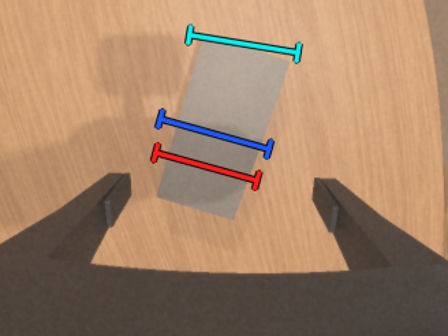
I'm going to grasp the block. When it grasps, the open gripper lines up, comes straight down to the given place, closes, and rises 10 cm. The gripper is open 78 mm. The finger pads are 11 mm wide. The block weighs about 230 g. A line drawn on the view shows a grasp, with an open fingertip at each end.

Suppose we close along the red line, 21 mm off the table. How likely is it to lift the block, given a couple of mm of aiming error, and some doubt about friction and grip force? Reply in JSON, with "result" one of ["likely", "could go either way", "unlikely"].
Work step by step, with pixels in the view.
Open fingertips: [155, 152] and [257, 180]
Way in: clear.
The fingers overlap it by 15 mm from their tips.
Width at the pads: 58 mm
Once gripped, the pads press on it head-on.
Weight: about 230 g
Center of mass: [220, 126], 31 mm horizontally from the middle of where it's gripped
The pads can hold that.
Answer: {"result": "likely"}
